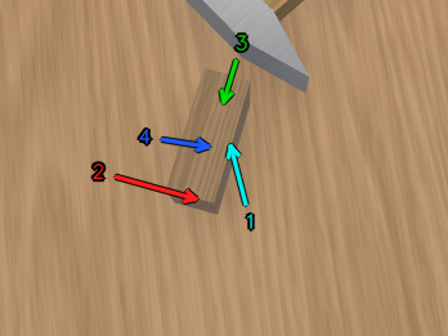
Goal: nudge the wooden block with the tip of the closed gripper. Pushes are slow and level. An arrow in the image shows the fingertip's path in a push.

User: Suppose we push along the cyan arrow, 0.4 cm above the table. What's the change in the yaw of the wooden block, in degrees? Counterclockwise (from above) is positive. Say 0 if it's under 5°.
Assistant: 9

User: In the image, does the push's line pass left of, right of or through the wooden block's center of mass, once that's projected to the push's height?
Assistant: Right of it

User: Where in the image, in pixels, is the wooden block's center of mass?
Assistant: [211, 143]

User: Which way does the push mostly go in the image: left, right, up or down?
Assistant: up
